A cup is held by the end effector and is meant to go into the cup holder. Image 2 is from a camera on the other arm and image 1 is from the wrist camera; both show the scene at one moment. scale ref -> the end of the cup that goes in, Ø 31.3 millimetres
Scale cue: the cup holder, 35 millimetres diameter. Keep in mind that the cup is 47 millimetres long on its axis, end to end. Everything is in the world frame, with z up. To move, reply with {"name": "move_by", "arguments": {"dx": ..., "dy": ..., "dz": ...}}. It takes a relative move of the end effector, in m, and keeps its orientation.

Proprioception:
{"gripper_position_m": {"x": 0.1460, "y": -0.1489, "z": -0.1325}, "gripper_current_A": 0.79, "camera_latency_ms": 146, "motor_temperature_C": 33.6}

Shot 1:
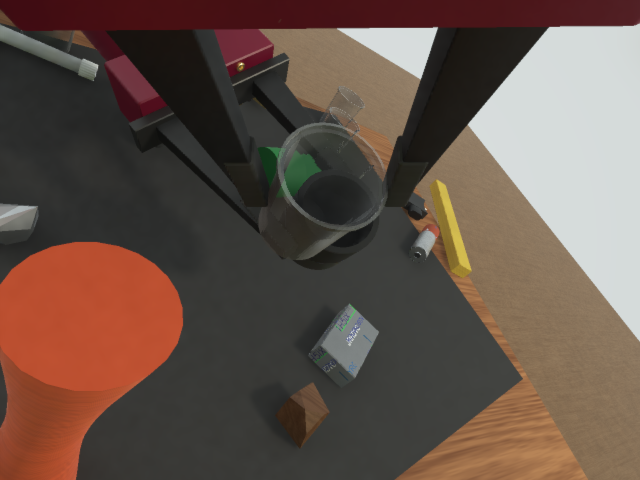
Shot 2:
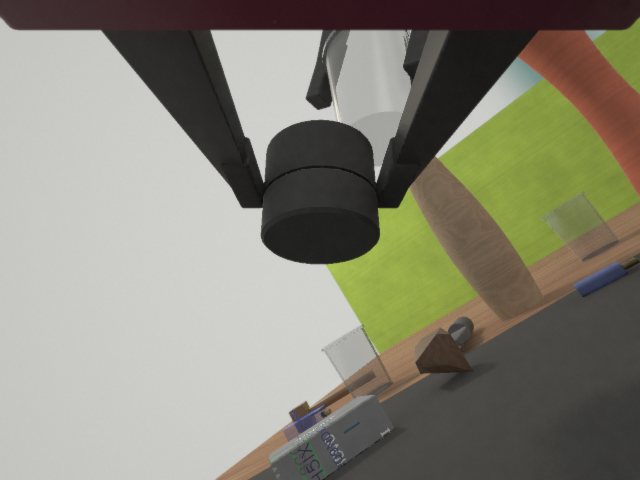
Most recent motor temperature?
33.6 C
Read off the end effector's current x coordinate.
0.1460 m
